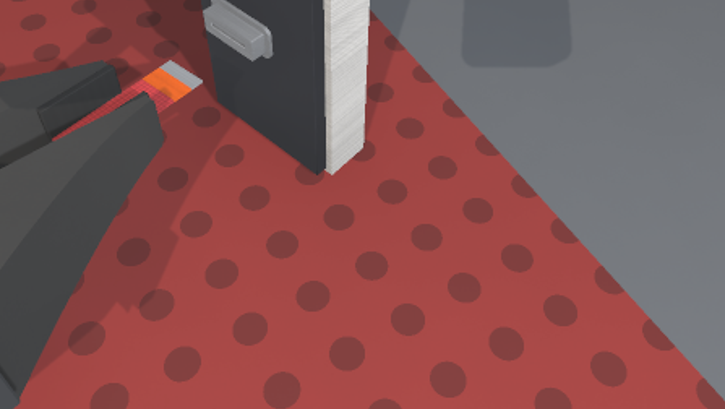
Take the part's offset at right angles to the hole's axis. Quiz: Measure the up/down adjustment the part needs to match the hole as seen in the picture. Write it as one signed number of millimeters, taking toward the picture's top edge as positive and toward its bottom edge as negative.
+2 mm
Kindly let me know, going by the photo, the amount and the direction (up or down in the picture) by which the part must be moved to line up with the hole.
Up, 2 mm
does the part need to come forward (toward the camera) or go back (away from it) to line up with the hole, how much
back, 5 mm
